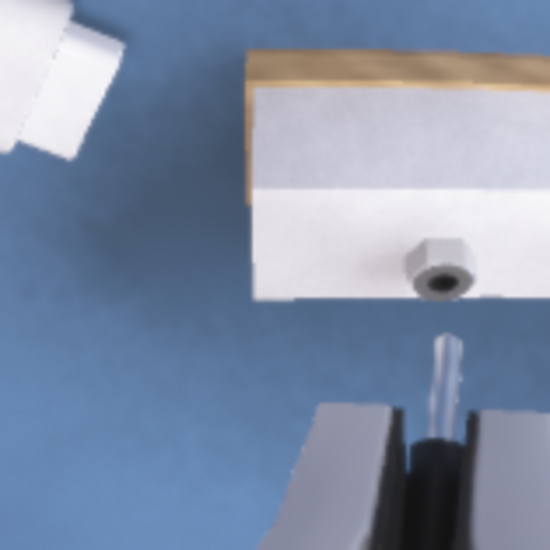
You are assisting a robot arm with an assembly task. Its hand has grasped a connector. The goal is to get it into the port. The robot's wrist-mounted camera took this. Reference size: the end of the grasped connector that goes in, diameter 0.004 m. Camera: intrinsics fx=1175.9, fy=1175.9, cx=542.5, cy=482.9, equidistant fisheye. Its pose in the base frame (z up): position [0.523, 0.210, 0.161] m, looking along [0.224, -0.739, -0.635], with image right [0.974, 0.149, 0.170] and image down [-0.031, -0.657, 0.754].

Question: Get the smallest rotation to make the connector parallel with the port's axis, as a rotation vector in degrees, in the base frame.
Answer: [-2, 9, 2]
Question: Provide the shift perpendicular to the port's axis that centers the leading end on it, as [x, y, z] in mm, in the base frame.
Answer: [0.1, -0.6, -0.2]
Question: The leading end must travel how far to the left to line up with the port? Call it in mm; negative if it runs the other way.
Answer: +0.1
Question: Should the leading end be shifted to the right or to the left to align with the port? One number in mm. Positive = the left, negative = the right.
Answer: +0.1
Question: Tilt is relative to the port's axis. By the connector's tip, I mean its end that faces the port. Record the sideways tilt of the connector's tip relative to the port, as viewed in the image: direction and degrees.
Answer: Right, 9.4°
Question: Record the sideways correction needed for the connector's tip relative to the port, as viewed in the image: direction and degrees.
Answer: Left, 9.4°
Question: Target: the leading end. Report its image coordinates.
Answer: [449, 339]
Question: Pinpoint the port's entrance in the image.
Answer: [443, 283]
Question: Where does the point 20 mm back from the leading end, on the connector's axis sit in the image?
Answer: [438, 465]
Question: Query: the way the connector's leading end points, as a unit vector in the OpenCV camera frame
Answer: [0.04, -0.90, 0.43]
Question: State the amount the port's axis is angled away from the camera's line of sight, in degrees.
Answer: 54.4
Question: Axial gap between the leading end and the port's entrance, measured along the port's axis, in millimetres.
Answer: 10.5 mm
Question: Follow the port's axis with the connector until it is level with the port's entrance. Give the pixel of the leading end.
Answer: [443, 280]
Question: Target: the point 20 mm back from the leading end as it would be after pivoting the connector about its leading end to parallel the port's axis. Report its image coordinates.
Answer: [462, 463]
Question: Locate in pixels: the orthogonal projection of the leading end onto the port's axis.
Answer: [449, 342]
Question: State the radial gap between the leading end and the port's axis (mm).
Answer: 0.6
